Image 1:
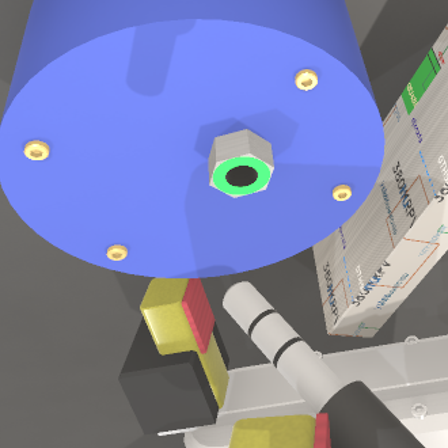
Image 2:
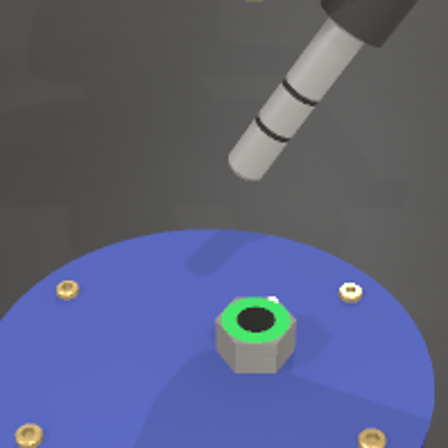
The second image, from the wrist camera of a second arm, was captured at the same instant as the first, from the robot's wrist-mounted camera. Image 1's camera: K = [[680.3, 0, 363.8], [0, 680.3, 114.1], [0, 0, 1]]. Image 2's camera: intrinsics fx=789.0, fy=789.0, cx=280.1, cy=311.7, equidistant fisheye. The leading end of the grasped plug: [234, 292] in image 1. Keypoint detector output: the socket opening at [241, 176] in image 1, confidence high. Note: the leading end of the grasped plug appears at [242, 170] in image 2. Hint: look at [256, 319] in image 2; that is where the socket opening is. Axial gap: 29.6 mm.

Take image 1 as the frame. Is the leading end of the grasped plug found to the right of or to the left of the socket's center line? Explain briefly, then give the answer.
Tip at [234, 292], socket at [241, 176]
Gap along the axis ≈ 29.6 mm
Pushed straight in, it lands at [226, 173]
Its miss has a component of 15.2 px to the left
Scale that way ≈ 4.69 px/mm
Offset = 15.2 / 4.69 = 3.2 mm
So: left

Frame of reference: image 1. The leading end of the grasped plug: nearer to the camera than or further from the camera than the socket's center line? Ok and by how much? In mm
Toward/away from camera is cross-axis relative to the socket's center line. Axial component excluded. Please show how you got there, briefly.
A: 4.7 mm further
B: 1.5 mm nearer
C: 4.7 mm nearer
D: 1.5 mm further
Image 1: tip at [234, 292], socket at [241, 176]
Image 2: tip at [242, 170], socket at [256, 319]
Let g be the gap along the axis, d the offset away from image 1's camera, and s the offset to the right in image 1
s ≈ -3.2 mm
In image 1 it looks 21.2 mm out along the axis: 0.75 g + 0.66 d + 0.01 s = 21.2
In image 2 it looks 23.7 mm out along the axis: 0.75 g - 0.64 d - 0.15 s = 23.7
Solving: g = 29.7 mm, d = -1.5 mm
So: B

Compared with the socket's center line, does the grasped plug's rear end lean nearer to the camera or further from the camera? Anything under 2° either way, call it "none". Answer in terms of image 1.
nearer

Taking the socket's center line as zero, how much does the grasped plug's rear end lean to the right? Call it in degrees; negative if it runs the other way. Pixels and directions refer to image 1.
30
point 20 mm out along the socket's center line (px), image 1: [248, 251]
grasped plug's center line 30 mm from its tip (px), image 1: [339, 408]
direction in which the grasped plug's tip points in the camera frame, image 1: [-0.67, -0.47, 0.58]
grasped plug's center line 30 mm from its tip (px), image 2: [351, 23]
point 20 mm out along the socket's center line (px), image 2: [258, 227]
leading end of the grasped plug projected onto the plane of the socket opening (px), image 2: [240, 311]

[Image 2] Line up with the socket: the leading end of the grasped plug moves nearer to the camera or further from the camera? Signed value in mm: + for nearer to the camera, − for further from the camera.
2.1

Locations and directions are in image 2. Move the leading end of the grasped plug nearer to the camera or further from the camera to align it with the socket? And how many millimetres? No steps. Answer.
nearer, 2.1 mm
